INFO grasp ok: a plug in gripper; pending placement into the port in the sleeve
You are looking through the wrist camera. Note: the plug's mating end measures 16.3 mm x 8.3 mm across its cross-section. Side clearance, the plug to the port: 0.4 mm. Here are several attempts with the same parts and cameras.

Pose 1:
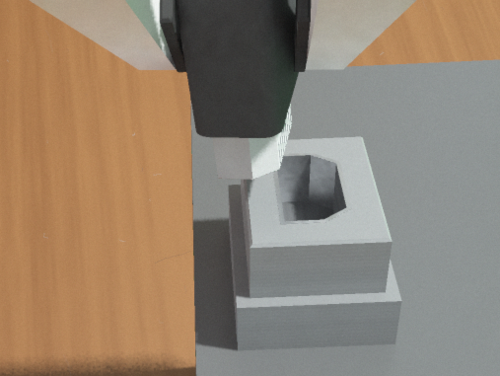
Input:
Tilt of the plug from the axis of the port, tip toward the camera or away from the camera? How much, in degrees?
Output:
Away, 3°
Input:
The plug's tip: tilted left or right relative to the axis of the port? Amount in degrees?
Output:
Right, 5°
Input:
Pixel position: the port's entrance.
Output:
[310, 186]
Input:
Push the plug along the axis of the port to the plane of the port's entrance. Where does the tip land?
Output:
[257, 179]
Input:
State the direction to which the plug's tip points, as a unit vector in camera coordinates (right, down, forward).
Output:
[0.13, 0.68, 0.72]

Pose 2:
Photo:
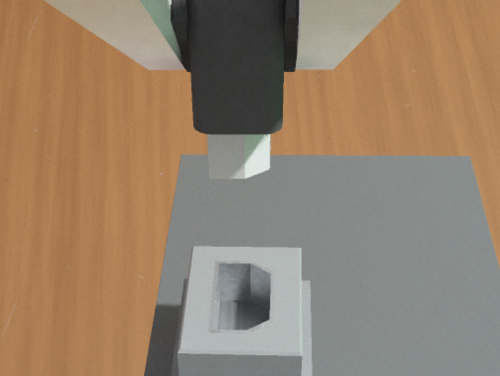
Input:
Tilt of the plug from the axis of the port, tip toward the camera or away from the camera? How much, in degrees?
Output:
0°
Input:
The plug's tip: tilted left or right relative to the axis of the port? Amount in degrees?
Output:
0°
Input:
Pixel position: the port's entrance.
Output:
[243, 295]
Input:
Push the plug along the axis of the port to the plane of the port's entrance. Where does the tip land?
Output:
[243, 295]
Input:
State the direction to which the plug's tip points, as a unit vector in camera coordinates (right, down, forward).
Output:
[0.04, 0.72, 0.69]

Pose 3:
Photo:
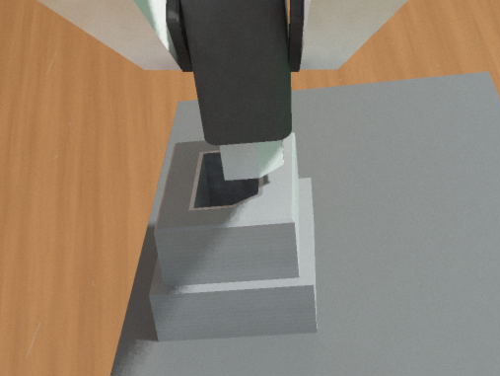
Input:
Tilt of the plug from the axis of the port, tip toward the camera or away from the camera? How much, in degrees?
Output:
Away, 14°
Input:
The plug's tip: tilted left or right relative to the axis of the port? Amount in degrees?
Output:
Right, 1°
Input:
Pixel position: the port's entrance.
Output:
[228, 177]
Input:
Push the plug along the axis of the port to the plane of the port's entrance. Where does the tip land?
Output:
[257, 168]
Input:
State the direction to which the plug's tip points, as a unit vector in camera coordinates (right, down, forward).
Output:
[0.14, 0.61, 0.78]

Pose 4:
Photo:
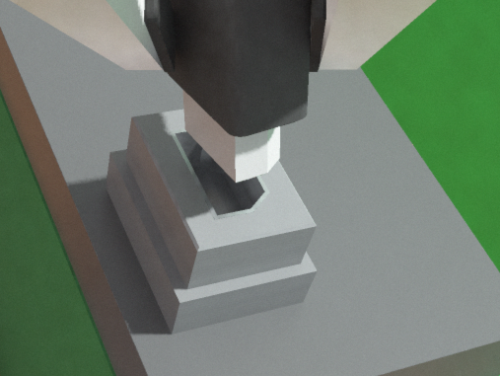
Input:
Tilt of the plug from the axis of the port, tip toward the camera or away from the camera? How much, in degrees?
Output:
Toward, 11°
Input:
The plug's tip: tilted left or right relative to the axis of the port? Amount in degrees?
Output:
Right, 14°
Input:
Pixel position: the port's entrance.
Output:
[222, 168]
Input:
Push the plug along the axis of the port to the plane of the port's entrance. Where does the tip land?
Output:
[226, 178]
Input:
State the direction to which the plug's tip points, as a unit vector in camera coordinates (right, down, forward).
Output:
[0.04, 0.72, 0.69]

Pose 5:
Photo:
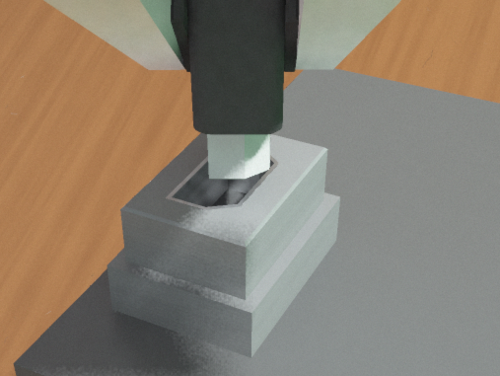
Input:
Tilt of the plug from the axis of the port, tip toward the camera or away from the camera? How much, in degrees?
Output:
Away, 1°
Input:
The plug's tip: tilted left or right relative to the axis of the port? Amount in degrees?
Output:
Right, 1°
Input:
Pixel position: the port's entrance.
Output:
[228, 175]
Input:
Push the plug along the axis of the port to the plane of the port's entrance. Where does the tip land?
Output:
[241, 163]
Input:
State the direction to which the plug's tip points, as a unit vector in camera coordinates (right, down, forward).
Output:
[0.04, 0.72, 0.69]

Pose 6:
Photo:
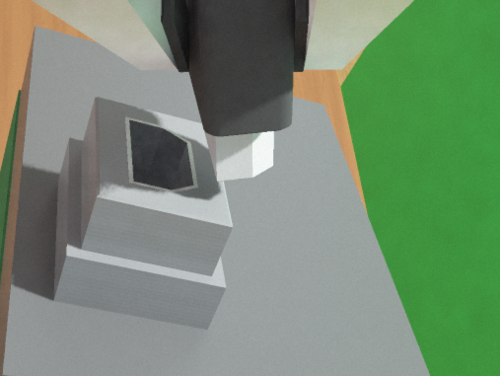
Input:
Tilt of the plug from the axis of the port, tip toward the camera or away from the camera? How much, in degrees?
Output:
Away, 6°
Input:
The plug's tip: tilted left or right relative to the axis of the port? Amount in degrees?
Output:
Right, 20°
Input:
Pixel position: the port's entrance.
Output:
[161, 156]
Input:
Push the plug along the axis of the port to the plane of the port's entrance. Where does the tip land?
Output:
[225, 179]
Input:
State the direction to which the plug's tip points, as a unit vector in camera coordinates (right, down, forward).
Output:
[0.04, 0.72, 0.69]

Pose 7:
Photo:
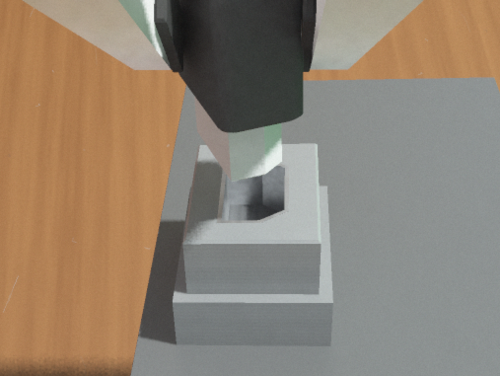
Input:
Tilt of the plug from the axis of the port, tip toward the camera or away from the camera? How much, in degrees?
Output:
Toward, 2°
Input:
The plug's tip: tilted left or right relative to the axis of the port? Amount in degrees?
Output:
Right, 1°
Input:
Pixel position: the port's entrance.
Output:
[254, 188]
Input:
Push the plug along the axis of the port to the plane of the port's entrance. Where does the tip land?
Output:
[242, 197]
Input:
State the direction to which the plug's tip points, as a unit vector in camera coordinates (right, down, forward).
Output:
[0.08, 0.76, 0.65]

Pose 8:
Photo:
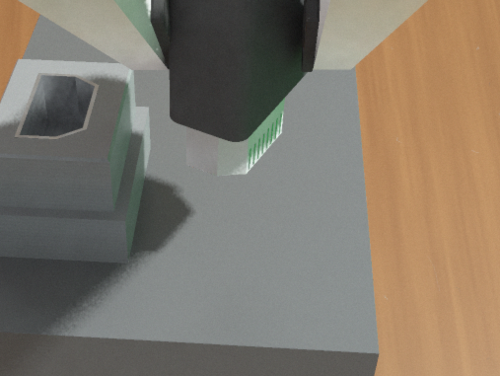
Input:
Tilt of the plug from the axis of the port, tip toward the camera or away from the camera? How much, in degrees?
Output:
Away, 1°
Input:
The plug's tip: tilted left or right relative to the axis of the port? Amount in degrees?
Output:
Left, 1°
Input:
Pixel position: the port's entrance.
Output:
[59, 105]
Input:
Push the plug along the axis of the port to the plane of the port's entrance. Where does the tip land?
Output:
[238, 150]
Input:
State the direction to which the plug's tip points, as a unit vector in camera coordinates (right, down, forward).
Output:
[-0.02, 0.66, 0.75]
